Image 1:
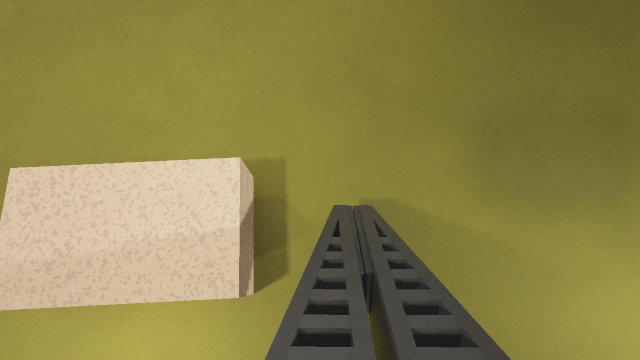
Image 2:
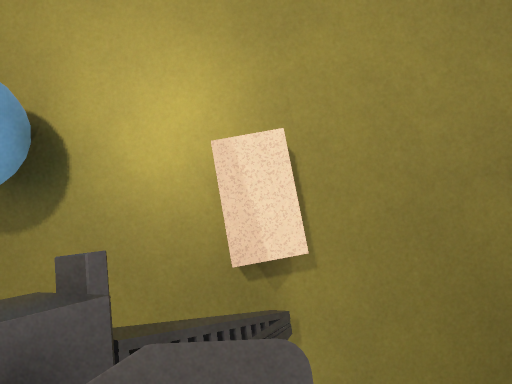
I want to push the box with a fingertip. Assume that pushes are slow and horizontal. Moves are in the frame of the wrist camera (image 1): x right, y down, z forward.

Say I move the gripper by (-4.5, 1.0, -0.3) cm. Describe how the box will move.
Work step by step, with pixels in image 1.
The push goes from (351, 221) to (206, 254).
In image 1, it goes mostly left.
The center of mass is at (138, 234). Projected to the push's height, it's at (131, 232).
The push's line passes below the center of mass.
Pushing left, below the center of mass, turns it clockwise.
Answer: It slides, and turns clockwise by about 15° (seen from above).
